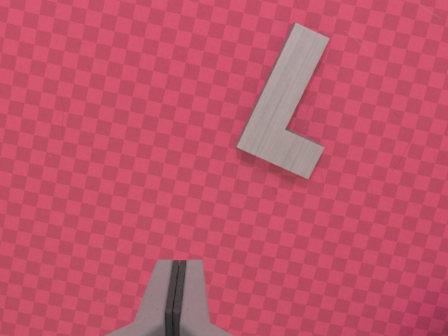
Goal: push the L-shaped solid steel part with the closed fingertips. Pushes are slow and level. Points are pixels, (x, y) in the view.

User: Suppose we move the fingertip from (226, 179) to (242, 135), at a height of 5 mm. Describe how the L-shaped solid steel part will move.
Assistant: It slides, and turns clockwise by about 10° (seen from above).
